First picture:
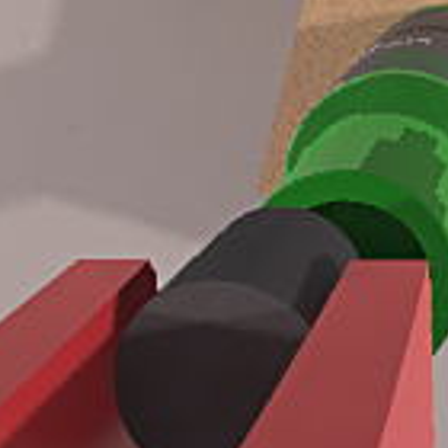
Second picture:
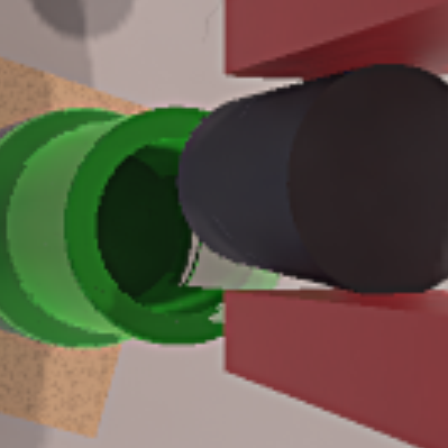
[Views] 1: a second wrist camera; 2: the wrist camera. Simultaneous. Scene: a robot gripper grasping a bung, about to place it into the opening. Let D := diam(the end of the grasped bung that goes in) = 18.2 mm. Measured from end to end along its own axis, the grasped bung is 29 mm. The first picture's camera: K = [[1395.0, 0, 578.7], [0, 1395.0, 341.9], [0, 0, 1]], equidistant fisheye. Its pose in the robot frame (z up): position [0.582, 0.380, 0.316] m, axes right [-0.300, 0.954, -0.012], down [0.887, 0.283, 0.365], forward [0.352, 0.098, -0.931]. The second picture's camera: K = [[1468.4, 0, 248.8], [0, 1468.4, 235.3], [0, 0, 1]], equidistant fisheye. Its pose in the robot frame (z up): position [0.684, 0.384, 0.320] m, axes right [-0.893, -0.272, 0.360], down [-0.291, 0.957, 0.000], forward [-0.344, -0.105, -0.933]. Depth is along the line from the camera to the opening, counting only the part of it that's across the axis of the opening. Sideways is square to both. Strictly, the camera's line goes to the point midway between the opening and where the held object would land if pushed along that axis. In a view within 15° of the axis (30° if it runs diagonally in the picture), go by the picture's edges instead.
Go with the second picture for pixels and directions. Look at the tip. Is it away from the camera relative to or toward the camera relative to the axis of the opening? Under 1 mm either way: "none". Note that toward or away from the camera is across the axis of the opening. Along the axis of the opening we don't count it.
away
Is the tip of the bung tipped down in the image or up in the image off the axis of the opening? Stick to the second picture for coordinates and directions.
up
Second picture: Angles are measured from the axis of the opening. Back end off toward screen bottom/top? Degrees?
Toward screen bottom, 2°
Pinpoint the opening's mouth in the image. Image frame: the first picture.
[347, 282]
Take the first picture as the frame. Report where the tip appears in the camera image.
[283, 285]
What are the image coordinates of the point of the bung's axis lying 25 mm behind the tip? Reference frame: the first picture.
[232, 374]
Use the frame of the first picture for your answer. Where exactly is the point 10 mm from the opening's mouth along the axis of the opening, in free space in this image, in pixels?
[331, 313]
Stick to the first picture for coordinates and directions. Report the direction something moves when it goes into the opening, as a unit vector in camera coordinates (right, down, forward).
[0.01, -0.37, 0.93]
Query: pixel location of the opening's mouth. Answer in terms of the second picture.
[181, 226]
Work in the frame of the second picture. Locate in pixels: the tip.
[257, 181]
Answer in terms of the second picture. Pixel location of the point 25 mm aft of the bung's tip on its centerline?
[372, 180]
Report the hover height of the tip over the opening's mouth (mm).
12.1 mm
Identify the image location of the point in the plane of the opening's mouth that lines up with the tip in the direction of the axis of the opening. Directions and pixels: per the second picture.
[215, 185]
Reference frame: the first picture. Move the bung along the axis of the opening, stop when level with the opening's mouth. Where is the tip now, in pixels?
[306, 249]
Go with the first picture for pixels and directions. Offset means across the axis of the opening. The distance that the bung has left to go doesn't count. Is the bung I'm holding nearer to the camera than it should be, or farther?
It's nearer than it should be.
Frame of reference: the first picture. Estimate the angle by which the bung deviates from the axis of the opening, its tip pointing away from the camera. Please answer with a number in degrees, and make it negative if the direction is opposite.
2
